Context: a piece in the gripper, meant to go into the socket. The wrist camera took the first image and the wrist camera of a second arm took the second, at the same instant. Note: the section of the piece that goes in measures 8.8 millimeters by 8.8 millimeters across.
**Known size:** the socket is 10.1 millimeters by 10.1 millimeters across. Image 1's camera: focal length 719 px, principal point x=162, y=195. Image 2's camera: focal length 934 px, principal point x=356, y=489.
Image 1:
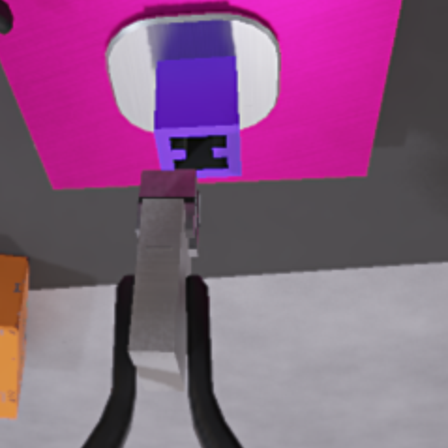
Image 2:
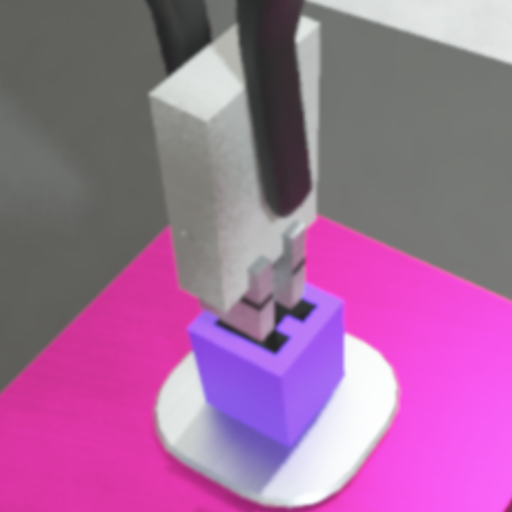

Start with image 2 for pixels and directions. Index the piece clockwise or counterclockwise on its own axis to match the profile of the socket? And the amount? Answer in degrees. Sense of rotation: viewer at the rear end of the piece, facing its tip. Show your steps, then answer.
Across its tip, its midline runs from x=223, y=287 to x=282, y=318
Matched to the socket, that would run from x=223, y=287 to x=282, y=318
So it's rolled about 0°
Answer: 0 degrees
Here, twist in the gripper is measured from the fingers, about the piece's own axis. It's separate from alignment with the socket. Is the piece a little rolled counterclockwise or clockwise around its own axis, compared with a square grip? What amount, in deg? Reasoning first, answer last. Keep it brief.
Across its tip, its midline runs from x=223, y=287 to x=282, y=318
Square in the fingers, that would run from x=226, y=285 to x=279, y=320
So it's rolled about 6° counterclockwise
Answer: 6 degrees counterclockwise
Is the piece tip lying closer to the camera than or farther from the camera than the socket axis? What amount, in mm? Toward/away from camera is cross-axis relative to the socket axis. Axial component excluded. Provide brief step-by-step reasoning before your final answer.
Image 2: tip at x=252, y=302, socket at x=266, y=314
Image 1: tip at x=171, y=183, socket at x=199, y=153
Let g be the gap along the axis, d the offset away from image 2's camera, and s the offset to the right in image 2
s ≈ -1.4 mm
In image 2 it looks 1.6 mm out along the axis: 0.66 g + 0.75 d + 0.01 s = 1.6
In image 1 it looks -4.6 mm across the axis (right is positive): 0.71 d - 0.71 s = -4.6
Solving: g = 11.4 mm, d = -7.9 mm
Answer: 7.9 mm closer
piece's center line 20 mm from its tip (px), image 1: x=163, y=296
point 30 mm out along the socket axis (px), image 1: x=199, y=305
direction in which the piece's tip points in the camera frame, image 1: [0.07, -0.85, 0.52]
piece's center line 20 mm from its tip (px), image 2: x=244, y=164
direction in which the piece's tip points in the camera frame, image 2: [-0.05, 0.52, 0.86]
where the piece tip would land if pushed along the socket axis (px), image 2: x=261, y=362
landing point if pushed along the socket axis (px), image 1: x=173, y=130
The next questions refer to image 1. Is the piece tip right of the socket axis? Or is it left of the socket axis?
left
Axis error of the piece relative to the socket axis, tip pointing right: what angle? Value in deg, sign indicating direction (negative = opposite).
2
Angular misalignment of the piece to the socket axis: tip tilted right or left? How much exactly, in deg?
2 degrees right
